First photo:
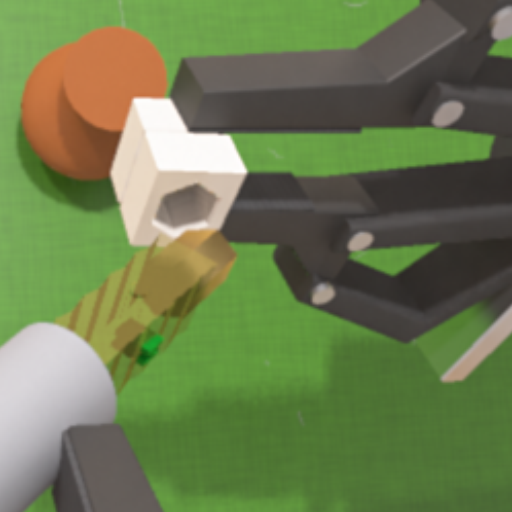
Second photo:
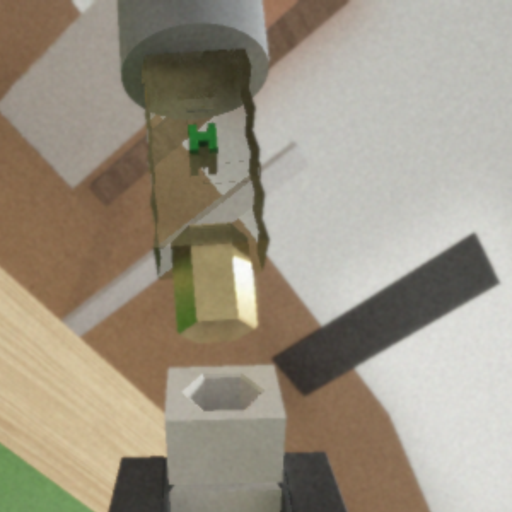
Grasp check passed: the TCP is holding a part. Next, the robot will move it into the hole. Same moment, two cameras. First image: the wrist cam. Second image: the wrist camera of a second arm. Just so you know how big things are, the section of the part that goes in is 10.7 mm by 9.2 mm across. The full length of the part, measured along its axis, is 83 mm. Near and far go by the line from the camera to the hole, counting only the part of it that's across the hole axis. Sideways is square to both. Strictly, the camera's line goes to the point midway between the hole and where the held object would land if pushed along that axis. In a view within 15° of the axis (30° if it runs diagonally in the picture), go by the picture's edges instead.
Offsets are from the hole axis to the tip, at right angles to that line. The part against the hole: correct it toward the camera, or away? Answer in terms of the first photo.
toward the camera
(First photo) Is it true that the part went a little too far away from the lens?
Yes
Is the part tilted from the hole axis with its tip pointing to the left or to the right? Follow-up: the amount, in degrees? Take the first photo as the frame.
right, 38°
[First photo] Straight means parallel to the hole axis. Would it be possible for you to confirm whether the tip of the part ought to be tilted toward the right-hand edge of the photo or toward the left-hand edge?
It ought to be tilted toward the left-hand edge.
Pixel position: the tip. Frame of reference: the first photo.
x=207, y=252
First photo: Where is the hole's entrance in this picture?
x=185, y=210
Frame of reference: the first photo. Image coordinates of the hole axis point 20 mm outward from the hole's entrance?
x=215, y=289
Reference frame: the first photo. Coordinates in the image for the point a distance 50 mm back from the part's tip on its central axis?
x=12, y=426
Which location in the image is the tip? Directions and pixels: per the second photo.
x=217, y=331
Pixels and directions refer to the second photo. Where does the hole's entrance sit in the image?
x=223, y=391
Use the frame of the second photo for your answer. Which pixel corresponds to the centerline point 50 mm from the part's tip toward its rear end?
x=190, y=14
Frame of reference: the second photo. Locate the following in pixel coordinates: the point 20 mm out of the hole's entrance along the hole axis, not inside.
x=222, y=255
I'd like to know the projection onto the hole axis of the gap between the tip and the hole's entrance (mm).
10 mm
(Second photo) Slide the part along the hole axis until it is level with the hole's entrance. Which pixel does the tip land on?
x=218, y=397
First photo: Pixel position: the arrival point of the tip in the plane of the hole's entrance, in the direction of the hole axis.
x=193, y=214
